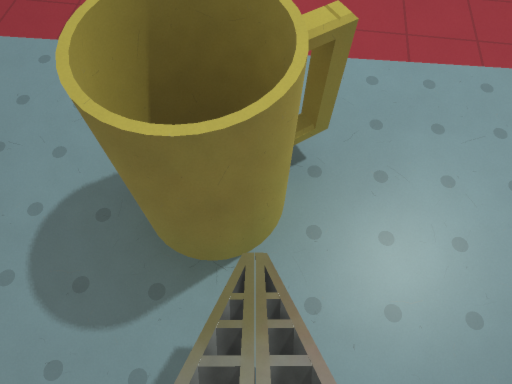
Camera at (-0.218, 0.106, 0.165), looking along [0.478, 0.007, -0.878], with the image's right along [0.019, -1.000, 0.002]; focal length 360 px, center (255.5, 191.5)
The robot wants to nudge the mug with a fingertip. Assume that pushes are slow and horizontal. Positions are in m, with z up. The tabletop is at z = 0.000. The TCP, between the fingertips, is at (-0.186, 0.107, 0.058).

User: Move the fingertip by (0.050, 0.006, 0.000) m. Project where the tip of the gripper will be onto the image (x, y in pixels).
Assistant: (241, 137)

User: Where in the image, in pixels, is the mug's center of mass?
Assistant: (220, 140)

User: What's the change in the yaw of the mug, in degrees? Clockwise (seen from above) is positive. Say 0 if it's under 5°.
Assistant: -8
